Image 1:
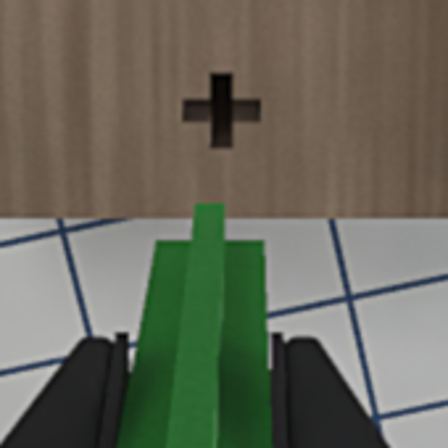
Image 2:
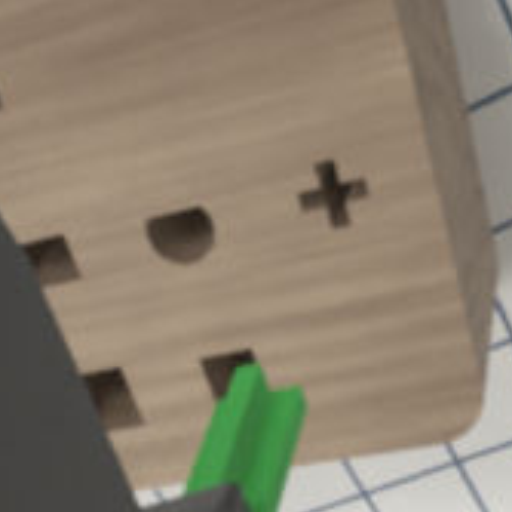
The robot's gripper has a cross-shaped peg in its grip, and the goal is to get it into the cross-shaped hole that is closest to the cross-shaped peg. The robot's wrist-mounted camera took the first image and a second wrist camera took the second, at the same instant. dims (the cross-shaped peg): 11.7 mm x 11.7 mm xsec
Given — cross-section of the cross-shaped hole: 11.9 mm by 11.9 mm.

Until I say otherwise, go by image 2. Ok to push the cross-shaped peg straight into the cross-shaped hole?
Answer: Yes. It's lined up and straight, so slide it straight in.
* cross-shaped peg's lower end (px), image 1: (210, 253)
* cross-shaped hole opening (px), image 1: (221, 110)
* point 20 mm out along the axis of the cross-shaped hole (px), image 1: (218, 146)
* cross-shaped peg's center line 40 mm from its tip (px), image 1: (197, 427)
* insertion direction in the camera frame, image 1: [0.00, -0.17, 0.99]
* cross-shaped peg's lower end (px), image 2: (262, 401)
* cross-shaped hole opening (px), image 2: (333, 195)
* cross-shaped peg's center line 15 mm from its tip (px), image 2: (240, 468)
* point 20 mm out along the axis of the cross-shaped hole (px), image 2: (314, 250)
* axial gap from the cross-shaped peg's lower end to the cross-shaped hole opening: 63 mm
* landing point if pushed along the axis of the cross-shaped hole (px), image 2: (333, 195)
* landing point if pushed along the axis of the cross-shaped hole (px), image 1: (220, 111)
